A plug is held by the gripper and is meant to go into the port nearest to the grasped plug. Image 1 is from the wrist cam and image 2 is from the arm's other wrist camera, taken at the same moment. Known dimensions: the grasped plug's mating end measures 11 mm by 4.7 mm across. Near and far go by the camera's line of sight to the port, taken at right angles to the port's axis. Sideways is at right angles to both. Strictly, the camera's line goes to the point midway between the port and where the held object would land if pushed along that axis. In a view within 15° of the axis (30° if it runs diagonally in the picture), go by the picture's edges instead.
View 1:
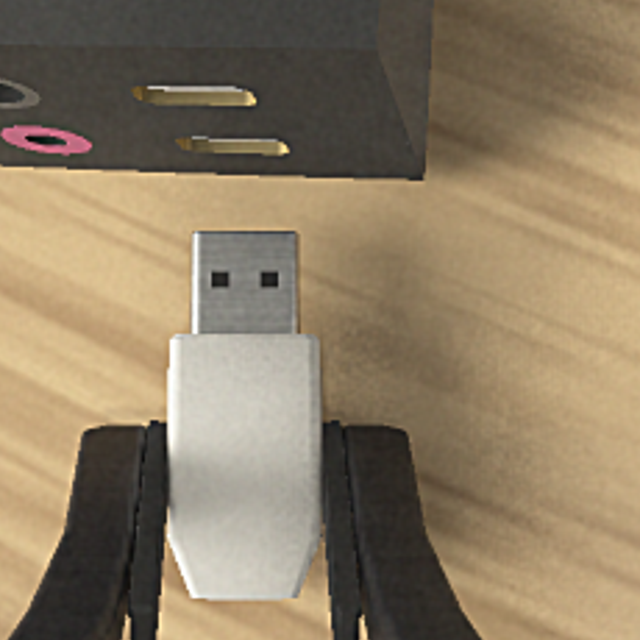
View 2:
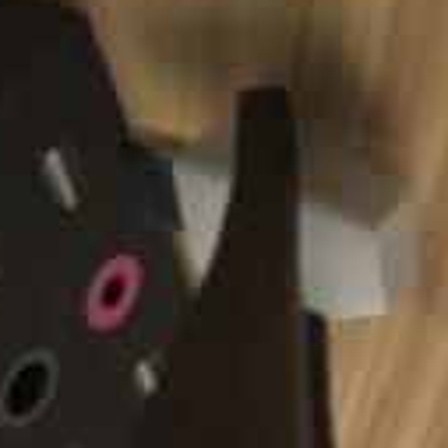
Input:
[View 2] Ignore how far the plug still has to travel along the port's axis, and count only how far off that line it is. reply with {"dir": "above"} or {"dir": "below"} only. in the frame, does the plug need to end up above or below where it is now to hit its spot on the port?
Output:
{"dir": "below"}
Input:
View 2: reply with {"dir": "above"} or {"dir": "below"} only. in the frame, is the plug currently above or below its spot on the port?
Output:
{"dir": "above"}
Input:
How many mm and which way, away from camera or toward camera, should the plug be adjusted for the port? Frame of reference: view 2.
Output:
1.5 mm toward the camera.
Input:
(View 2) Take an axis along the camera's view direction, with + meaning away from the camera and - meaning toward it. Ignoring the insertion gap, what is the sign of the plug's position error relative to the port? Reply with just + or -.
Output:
+
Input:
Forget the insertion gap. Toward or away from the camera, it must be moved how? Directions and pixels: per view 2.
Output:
Toward the camera
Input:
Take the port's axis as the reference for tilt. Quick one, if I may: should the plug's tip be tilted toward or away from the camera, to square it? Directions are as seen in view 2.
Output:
Toward
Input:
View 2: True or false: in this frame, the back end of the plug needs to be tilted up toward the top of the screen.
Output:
False
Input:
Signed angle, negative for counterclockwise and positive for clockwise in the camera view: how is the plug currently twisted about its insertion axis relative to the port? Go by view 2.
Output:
13°
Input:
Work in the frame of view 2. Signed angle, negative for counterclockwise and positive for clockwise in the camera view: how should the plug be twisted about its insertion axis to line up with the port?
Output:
-13°
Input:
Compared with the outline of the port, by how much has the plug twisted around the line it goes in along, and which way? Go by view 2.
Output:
Clockwise, 13°.
